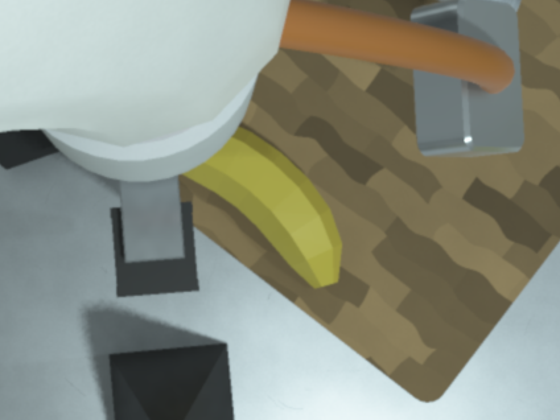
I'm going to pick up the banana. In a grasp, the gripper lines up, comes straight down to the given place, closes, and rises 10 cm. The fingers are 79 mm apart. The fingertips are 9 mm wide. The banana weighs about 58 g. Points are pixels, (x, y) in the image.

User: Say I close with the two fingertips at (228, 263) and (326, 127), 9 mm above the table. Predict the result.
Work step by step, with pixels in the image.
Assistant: Way in: clear.
The fingers overlap it by 19 mm from their tips.
Width at the pads: 33 mm
Once gripped, the pads press on it about 10° from head-on.
Weight: about 58 g
Center of mass: (253, 186), 13 mm horizontally from the middle of where it's gripped
The pads can hold that.
Answer: It's held firmly, and lifts cleanly.
